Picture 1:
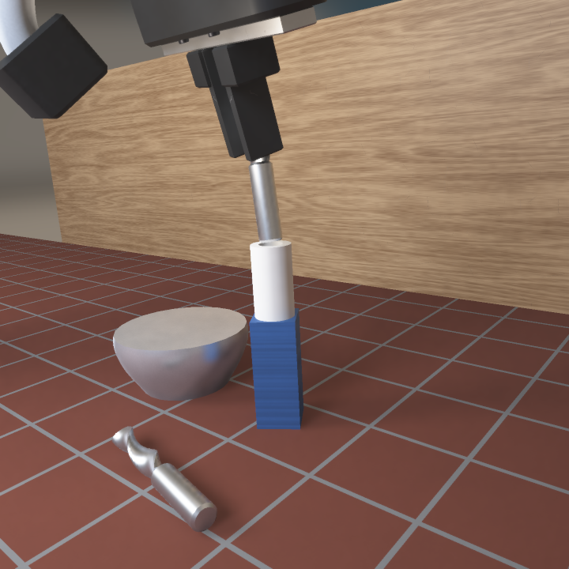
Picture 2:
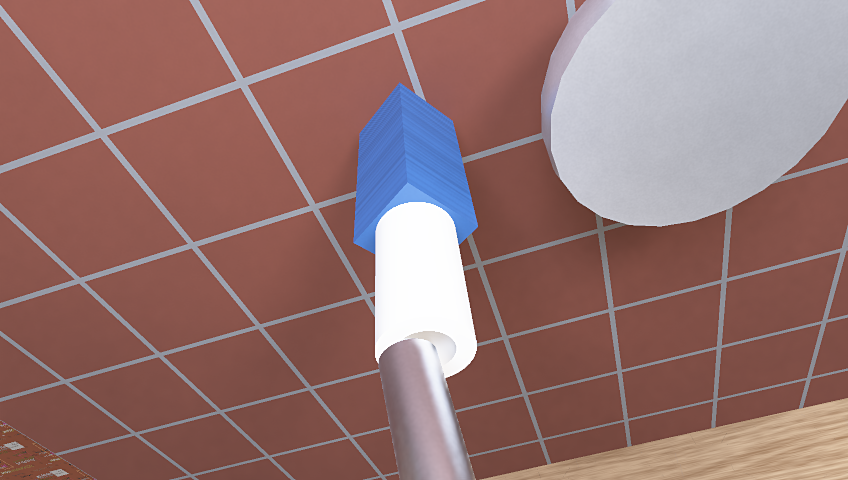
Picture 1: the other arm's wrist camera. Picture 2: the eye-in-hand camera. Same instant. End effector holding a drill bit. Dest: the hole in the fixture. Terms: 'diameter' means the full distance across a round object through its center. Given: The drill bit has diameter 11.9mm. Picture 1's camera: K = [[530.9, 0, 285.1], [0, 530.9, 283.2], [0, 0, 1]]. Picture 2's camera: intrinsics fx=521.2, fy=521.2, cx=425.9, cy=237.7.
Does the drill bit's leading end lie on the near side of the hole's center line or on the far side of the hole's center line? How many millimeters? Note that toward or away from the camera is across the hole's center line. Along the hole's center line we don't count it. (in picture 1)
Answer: Near side, 4 mm

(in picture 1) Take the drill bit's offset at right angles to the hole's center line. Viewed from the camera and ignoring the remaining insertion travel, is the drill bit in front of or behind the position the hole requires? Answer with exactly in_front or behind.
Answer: in_front

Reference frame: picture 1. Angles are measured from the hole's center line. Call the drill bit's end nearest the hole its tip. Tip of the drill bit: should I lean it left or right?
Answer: Left.

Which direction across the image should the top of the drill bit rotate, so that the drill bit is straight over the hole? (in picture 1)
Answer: Right

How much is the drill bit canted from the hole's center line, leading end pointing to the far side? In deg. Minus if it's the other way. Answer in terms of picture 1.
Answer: -7
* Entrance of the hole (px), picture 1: [270, 243]
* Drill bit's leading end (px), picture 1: [271, 241]
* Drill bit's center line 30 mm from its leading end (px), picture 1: [262, 180]
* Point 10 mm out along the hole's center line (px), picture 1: [269, 224]
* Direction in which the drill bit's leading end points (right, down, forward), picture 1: [0.14, 0.98, 0.13]
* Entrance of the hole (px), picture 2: [426, 351]
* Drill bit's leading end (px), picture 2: [406, 354]
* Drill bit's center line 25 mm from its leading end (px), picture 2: [436, 474]
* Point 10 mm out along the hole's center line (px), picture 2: [429, 393]
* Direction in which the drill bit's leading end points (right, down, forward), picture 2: [-0.22, -0.61, 0.76]
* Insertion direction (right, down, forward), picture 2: [-0.07, -0.63, 0.77]
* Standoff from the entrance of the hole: 2 mm
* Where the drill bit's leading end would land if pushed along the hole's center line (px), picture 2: [406, 346]
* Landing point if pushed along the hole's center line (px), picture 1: [271, 245]

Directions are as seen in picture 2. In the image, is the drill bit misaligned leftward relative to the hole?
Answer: Yes

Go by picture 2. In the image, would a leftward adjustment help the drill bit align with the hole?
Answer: No
